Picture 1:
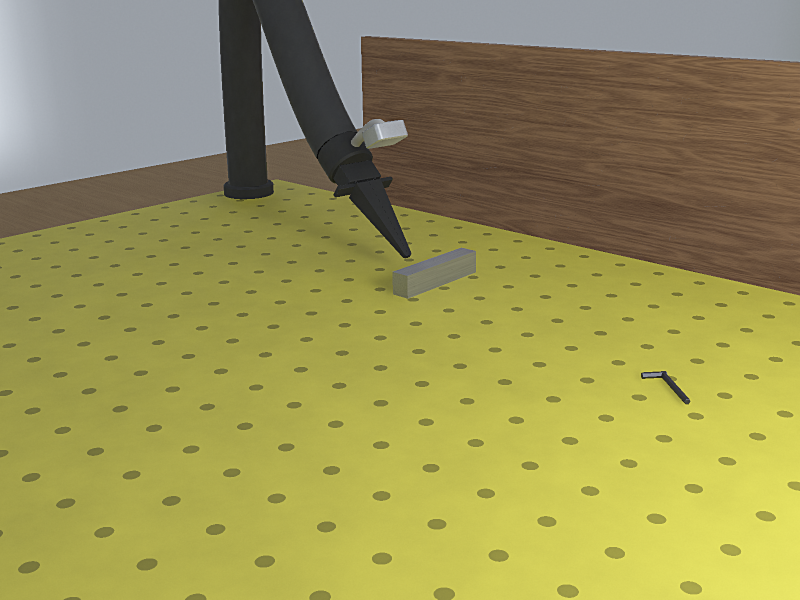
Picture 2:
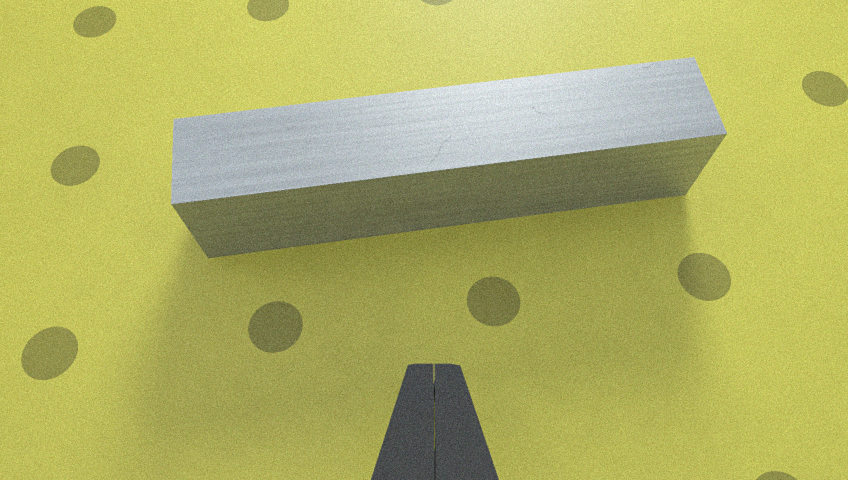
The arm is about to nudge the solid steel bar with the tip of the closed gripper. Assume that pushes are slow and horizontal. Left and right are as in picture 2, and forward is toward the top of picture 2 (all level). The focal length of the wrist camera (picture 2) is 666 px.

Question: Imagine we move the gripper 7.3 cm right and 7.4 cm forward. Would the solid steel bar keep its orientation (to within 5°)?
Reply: No

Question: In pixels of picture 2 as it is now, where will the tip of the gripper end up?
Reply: (701, 107)
